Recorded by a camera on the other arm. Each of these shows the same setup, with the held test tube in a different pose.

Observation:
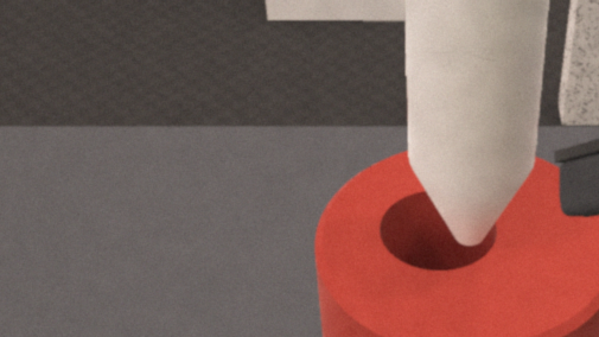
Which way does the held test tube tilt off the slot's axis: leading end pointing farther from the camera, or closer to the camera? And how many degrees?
farther, 1 degree

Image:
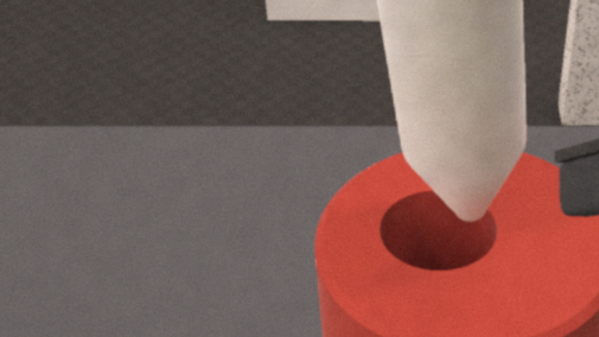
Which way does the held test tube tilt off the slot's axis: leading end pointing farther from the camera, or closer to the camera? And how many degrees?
farther, 8 degrees

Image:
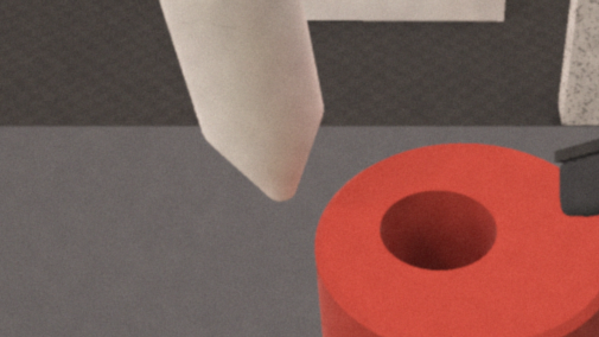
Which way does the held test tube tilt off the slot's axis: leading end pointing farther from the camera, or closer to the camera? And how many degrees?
farther, 5 degrees

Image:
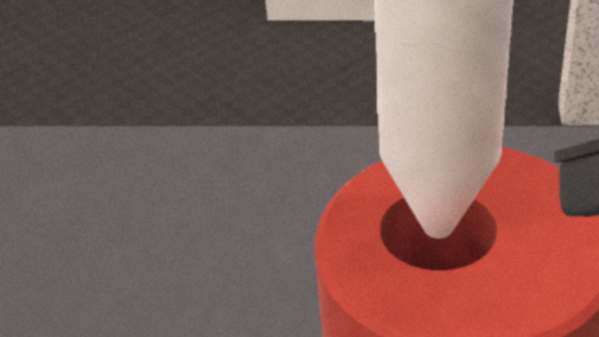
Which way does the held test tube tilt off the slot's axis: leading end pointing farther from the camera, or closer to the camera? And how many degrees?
0 degrees
